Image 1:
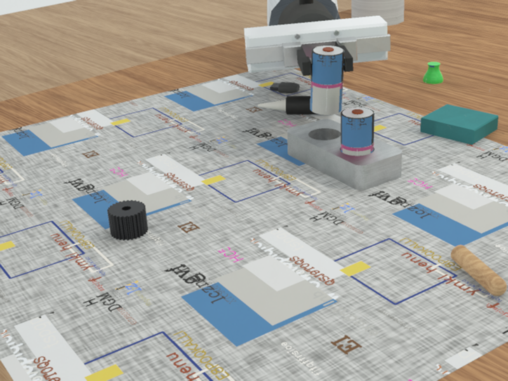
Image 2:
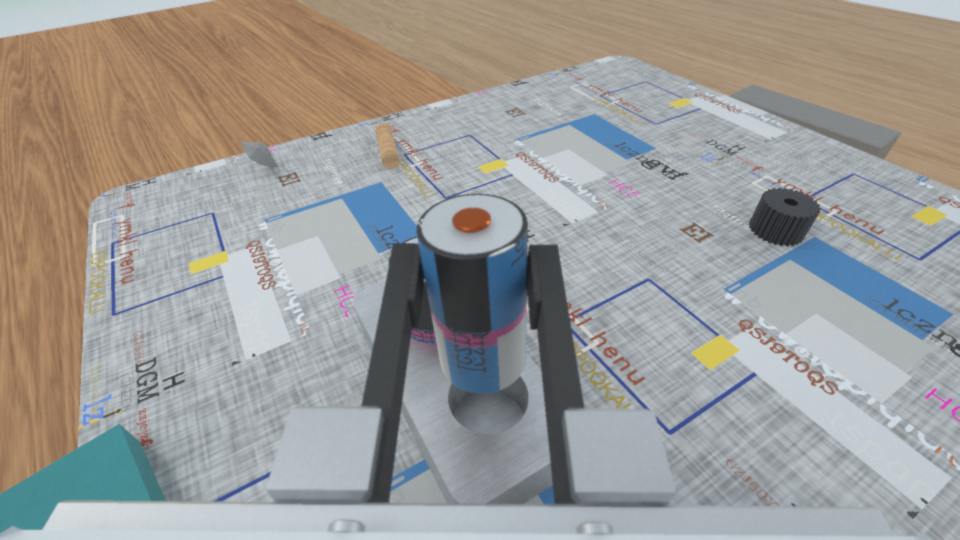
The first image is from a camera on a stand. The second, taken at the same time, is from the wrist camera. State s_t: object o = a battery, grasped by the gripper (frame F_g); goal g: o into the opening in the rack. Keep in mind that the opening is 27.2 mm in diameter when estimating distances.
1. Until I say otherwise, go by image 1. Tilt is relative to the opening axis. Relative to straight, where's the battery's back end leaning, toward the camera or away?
It's leaning toward the camera.

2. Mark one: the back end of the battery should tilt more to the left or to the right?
left

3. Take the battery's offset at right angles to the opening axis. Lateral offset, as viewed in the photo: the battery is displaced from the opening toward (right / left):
Right
